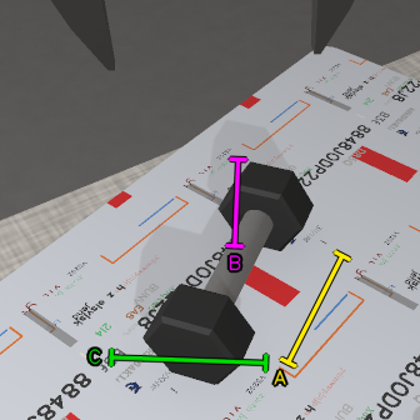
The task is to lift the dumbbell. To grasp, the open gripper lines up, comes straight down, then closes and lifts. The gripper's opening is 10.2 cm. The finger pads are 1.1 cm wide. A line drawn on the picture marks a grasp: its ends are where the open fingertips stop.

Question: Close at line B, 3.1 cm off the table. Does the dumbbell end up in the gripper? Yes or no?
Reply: No
